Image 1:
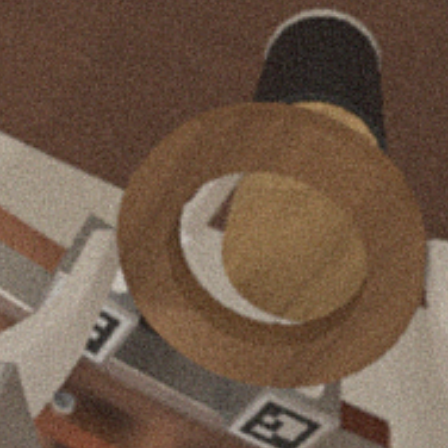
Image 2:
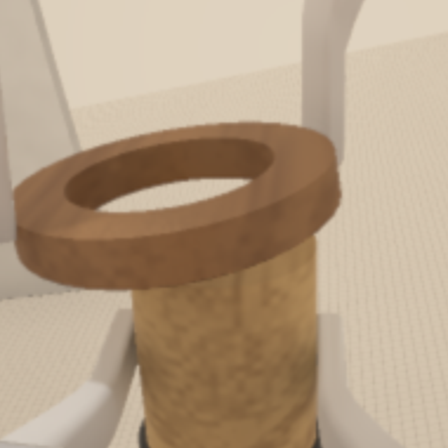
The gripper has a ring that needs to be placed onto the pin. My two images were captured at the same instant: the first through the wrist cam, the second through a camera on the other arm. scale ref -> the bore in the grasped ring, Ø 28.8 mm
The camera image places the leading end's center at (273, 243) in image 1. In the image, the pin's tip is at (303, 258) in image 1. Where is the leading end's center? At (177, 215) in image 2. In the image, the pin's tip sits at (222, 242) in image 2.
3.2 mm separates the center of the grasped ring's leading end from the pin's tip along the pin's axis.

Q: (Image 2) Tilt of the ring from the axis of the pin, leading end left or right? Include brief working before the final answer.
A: Leading end at (177, 215)
10 mm back along its center line: (163, 145)
If it were straight, that would be at (173, 145)
The difference has a component of 10.1 px left
At about 7.55 px/mm, that's 10.1 / 7.55 = 1.3 mm
Its rear end leans asin(1.3 / 10) = 7° that way, so its leading end points right
Final answer: Right

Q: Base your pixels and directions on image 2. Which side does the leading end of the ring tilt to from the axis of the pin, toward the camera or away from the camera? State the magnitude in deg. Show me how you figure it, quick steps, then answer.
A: Leading end at (177, 215)
10 mm back along its center line: (163, 145)
If it were straight, that would be at (173, 145)
The difference has a component of 0.9 px away from the camera
At about 2.33 px/mm, that's 0.9 / 2.33 = 0.4 mm
Its rear end leans asin(0.4 / 10) = 2° that way, so its leading end points toward the camera
Final answer: Toward, 2°

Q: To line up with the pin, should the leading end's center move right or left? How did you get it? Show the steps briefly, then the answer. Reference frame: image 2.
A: Leading end at (177, 215), pin at (222, 242)
Gap along the axis ≈ 3.2 mm
Pushed straight on, it lands at (178, 236)
Its miss has a component of 43.0 px left
Scale that way ≈ 7.38 px/mm
Offset = 43.0 / 7.38 = 5.8 mm
Final answer: Right

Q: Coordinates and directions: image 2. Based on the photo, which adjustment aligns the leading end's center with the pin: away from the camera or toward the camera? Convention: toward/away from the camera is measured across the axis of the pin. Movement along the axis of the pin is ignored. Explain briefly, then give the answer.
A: Image 2: leading end at (177, 215), pin at (222, 242)
Image 1: leading end at (273, 243), pin at (303, 258)
Let g be the gap along the axis, d the offset away from image 2's camera, and s the offset to the right in image 2
s ≈ -5.8 mm
In image 2 it looks 3.9 mm out along the axis: 0.91 g + 0.42 d + 0.01 s = 3.9
In image 1 it looks -1.8 mm out along the axis: 0.57 g - 0.77 d + 0.29 s = -1.8
Solving: g = 3.2 mm, d = 2.5 mm
Final answer: Toward
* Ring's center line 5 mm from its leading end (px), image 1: (266, 259)
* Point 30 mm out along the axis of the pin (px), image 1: (290, 393)
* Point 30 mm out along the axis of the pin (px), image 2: (215, 20)
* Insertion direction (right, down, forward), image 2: [0.00, 0.98, 0.19]
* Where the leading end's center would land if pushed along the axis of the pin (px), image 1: (275, 232)

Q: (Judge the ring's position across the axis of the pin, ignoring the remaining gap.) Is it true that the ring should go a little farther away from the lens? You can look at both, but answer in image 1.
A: Yes

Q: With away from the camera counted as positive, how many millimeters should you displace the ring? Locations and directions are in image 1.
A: 4.3 mm
